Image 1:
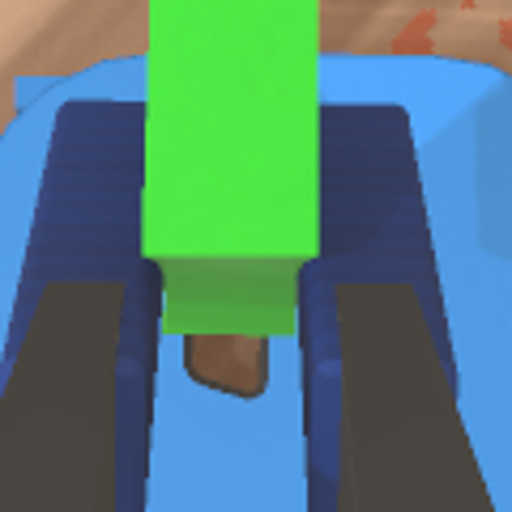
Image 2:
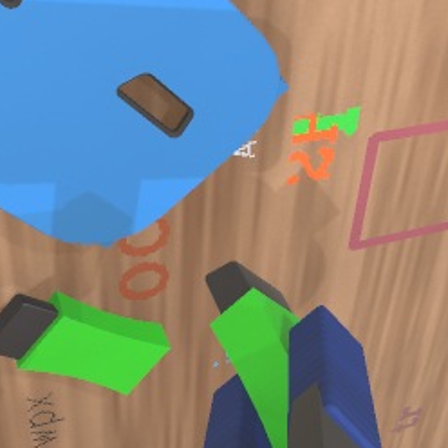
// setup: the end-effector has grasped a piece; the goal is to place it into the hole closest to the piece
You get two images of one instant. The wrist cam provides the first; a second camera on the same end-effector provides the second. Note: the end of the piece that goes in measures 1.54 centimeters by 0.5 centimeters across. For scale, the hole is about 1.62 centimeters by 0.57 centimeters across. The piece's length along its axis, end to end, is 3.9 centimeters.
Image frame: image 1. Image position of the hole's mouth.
(227, 294)
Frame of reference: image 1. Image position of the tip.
(232, 212)
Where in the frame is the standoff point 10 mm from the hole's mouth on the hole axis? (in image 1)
(227, 277)
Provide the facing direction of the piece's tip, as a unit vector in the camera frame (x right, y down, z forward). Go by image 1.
[-0.02, 0.38, 0.93]
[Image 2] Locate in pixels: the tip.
(246, 286)
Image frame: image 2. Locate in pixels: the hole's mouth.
(158, 104)
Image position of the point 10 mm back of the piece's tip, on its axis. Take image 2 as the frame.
(271, 335)
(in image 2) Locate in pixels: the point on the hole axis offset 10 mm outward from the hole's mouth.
(174, 135)
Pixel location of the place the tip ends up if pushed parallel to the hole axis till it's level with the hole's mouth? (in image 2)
(152, 102)
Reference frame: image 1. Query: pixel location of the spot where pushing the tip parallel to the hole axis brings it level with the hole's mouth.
(230, 310)
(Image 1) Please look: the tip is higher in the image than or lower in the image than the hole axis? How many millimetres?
Lower, 1.4 mm
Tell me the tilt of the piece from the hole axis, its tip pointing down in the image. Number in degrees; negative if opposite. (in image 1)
0
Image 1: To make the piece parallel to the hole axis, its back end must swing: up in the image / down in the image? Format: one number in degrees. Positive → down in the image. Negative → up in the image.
0
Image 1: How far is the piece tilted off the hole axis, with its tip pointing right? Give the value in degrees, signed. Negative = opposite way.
0
